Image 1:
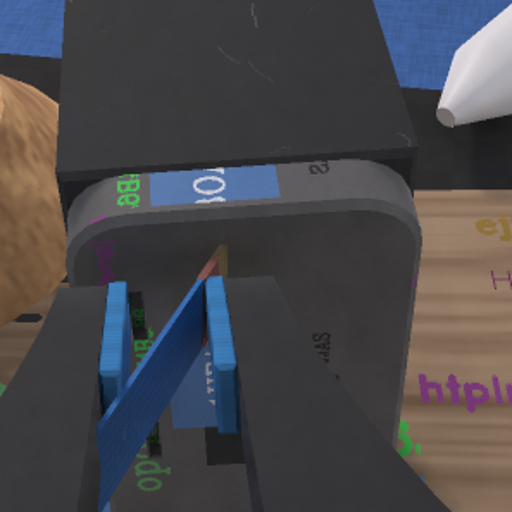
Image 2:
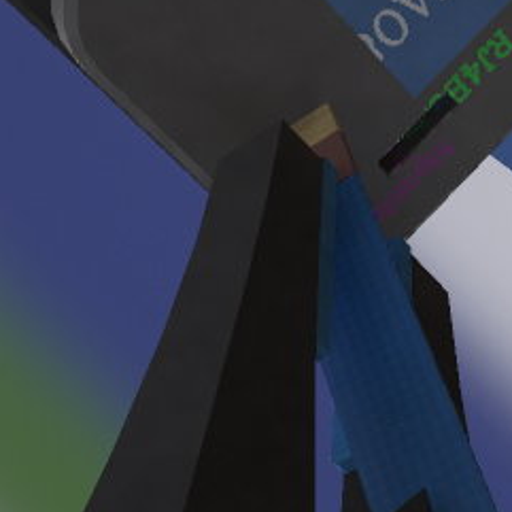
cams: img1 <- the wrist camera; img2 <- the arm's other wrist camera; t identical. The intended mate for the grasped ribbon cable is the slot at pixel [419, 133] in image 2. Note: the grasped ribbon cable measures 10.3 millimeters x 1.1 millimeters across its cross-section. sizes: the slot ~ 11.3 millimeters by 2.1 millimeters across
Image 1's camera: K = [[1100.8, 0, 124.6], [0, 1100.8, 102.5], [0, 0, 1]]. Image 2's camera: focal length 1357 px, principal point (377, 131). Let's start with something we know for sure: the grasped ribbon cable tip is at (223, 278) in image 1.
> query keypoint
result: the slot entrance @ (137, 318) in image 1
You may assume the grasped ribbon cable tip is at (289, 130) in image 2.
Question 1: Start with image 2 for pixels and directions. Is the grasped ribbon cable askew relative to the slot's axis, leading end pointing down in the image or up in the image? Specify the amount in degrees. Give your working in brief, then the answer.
Leading end at (289, 130)
30 mm back along its center line: (376, 361)
If it were straight, that would be at (402, 222)
The difference has a component of 154.0 px down in the image
At about 10.34 px/mm, that's 154.0 / 10.34 = 14.9 mm
Its tail end leans asin(14.9 / 30) = 30° that way, so its leading end points up in the image
=> Up, 30°
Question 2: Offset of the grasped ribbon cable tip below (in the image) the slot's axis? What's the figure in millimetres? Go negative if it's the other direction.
-2.8
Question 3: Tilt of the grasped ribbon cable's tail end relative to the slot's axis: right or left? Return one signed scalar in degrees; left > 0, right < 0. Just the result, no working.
1
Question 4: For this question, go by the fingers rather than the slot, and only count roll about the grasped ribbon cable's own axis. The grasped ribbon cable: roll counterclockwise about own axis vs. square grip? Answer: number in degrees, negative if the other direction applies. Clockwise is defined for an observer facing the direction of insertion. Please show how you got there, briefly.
Across its leading end, its midline runs from (250, 156) to (329, 105)
Square in the fingers, that would run from (252, 157) to (327, 103)
So it's rolled about 4° clockwise
=> -4
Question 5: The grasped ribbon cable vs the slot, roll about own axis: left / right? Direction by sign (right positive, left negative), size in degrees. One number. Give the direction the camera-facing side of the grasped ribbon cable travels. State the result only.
1
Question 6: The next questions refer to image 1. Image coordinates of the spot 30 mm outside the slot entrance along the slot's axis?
(142, 507)
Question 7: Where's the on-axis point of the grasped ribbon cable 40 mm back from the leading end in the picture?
(110, 451)
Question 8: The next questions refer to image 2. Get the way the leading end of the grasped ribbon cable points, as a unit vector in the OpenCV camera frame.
[-0.31, -0.71, 0.64]
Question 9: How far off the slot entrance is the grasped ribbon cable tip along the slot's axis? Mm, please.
2.4 mm
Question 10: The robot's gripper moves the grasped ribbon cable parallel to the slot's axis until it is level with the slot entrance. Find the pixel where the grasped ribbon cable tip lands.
(282, 125)
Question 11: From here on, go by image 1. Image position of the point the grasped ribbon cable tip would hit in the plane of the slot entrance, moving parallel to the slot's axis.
(221, 265)
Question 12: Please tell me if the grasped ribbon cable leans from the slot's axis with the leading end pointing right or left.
Right
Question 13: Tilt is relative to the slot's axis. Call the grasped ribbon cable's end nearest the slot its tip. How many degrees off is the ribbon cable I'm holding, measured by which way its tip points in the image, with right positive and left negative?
21°
